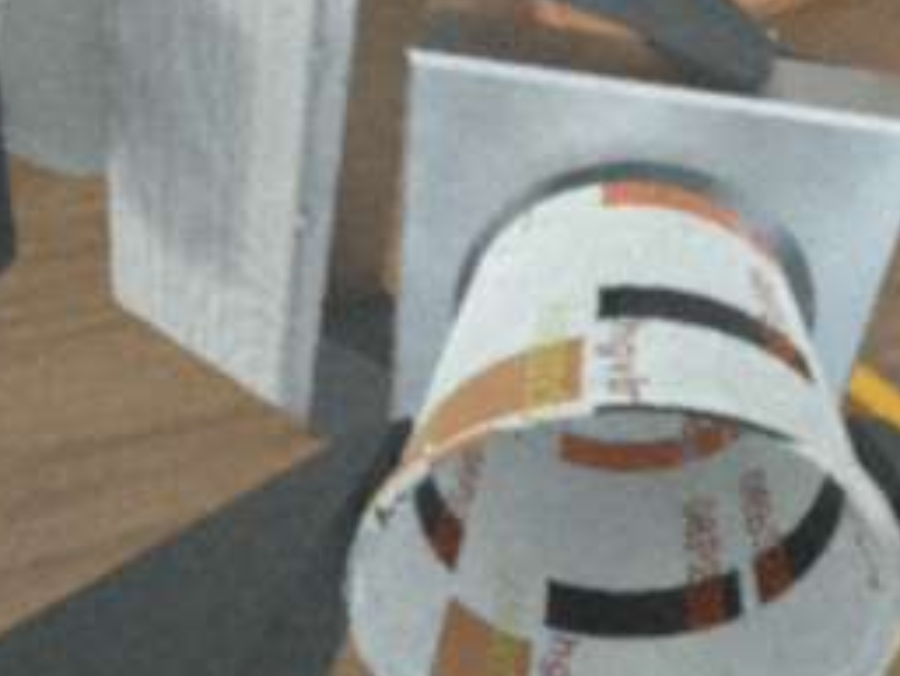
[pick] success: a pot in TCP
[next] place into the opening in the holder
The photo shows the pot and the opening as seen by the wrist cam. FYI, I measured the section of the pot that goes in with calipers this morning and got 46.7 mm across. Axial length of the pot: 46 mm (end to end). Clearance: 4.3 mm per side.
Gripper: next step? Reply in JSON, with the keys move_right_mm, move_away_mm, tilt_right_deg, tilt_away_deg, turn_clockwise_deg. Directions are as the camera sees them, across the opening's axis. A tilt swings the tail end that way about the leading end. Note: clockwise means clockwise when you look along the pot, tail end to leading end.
{"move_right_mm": 0.8, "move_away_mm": 3.4, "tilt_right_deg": 0, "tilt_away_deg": 0, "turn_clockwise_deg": 0}
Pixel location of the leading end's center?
(628, 322)
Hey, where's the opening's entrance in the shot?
(634, 322)
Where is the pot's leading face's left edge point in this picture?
(469, 324)
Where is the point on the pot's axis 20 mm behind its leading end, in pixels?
(629, 422)
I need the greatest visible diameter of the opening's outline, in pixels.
363
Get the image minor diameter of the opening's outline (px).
293
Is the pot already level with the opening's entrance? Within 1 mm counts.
No
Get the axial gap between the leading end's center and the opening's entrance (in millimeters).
4.5
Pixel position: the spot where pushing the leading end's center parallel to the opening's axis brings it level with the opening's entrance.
(628, 304)
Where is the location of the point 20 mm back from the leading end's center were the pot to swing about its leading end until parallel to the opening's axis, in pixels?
(629, 422)
